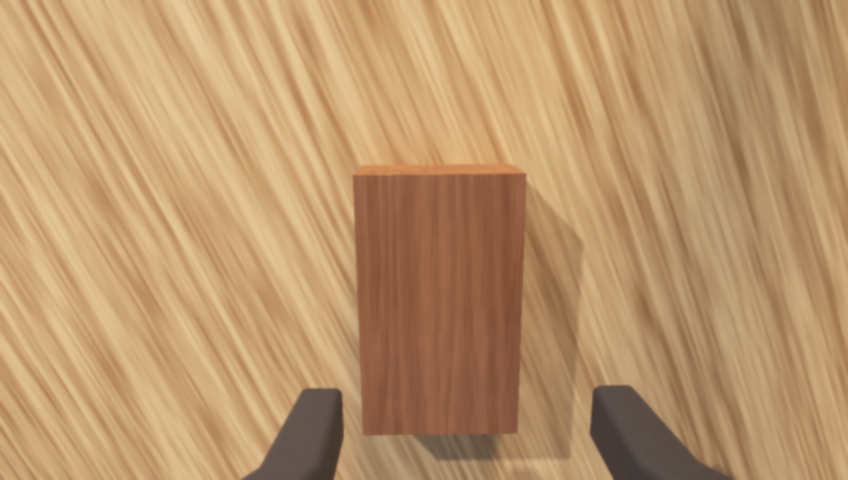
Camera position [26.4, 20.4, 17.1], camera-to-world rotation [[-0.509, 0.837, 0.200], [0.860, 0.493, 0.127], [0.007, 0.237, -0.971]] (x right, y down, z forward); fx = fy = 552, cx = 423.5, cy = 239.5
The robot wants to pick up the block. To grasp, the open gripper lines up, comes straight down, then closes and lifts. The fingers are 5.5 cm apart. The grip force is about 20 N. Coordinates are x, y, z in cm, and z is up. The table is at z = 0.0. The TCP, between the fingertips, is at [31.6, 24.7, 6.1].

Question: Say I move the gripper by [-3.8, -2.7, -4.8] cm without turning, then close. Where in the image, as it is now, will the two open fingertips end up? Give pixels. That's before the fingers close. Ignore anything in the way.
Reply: [346, 179] and [538, 177]

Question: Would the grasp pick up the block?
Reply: Yes

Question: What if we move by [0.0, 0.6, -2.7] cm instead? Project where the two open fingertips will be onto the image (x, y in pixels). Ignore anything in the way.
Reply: [377, 372] and [580, 370]

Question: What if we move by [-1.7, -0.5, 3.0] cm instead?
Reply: [342, 421] and [681, 418]
